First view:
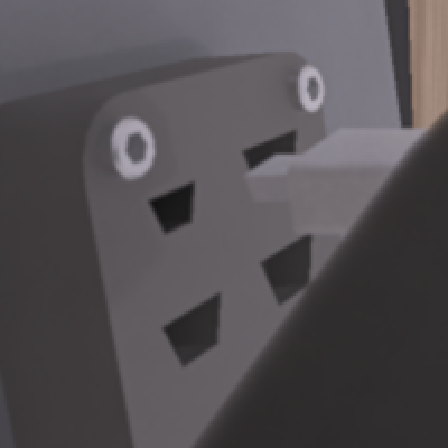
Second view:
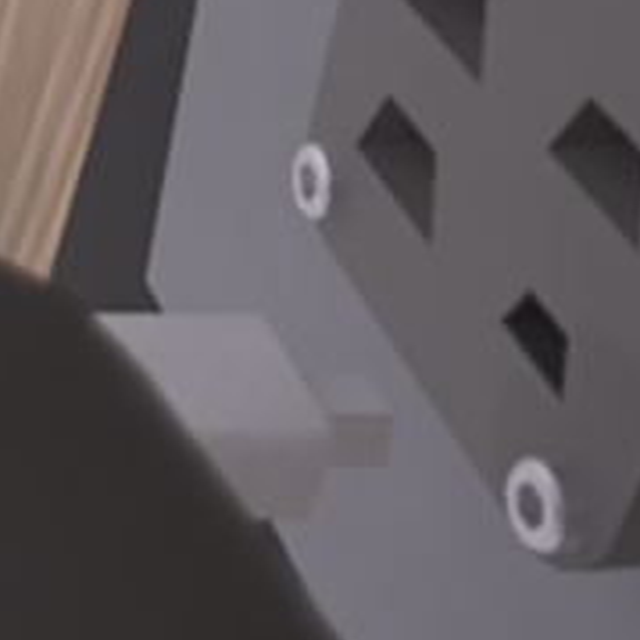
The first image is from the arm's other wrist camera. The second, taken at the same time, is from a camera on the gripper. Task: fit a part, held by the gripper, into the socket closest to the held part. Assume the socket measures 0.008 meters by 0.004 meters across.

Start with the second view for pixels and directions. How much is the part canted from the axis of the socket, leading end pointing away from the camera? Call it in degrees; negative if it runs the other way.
1
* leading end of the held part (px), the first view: [261, 179]
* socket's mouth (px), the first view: [175, 209]
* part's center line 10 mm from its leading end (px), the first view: [355, 179]
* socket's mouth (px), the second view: [539, 337]
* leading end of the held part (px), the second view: [373, 413]
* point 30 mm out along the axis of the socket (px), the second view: [94, 375]
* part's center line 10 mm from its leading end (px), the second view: [225, 414]
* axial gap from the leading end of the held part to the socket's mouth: 11.6 mm
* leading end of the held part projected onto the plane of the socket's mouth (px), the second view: [545, 398]
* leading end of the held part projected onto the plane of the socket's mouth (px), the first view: [155, 186]
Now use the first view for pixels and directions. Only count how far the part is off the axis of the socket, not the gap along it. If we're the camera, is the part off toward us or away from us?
toward us
